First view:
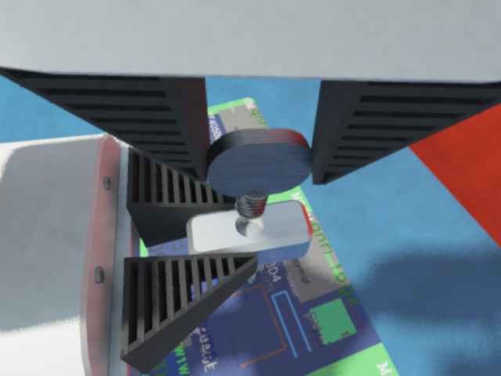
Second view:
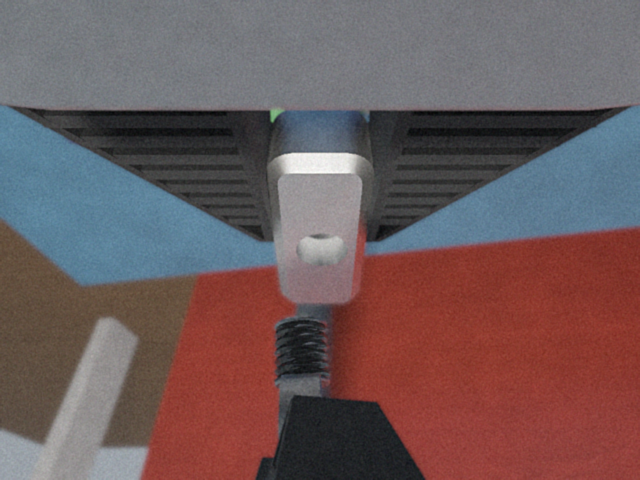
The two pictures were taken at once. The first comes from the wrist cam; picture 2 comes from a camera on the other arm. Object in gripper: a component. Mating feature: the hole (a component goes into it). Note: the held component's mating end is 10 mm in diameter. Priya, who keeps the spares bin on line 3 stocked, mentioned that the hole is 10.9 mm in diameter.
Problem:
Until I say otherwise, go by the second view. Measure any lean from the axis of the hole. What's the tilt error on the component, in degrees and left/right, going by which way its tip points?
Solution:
3° left
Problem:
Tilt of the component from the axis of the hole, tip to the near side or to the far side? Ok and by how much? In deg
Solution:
Near side, 9°
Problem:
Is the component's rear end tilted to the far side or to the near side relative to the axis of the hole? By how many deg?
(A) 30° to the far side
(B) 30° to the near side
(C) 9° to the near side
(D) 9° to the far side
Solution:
D
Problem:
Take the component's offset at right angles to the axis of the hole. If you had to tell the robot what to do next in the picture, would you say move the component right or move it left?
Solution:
I'd say move it right.
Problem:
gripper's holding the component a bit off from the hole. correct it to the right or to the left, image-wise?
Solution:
to the right
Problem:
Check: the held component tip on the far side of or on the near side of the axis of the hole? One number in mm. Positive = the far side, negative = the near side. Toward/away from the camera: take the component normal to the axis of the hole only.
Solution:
0
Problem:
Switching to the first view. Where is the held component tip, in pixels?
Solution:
(249, 208)
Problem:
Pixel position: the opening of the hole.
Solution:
(249, 224)
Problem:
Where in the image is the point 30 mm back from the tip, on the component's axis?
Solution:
(265, 138)
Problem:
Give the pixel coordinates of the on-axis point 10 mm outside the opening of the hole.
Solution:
(249, 210)
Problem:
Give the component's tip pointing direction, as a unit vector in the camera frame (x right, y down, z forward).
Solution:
[-0.14, 0.64, 0.75]
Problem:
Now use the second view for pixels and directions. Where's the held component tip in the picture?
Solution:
(300, 324)
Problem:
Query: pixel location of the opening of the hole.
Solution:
(322, 250)
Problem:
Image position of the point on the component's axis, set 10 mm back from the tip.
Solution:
(302, 380)
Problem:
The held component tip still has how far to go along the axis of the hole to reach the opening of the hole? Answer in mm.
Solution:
18 mm
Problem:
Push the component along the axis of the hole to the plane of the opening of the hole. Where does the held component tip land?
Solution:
(303, 248)
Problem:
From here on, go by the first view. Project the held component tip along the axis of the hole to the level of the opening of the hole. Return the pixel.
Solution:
(249, 233)
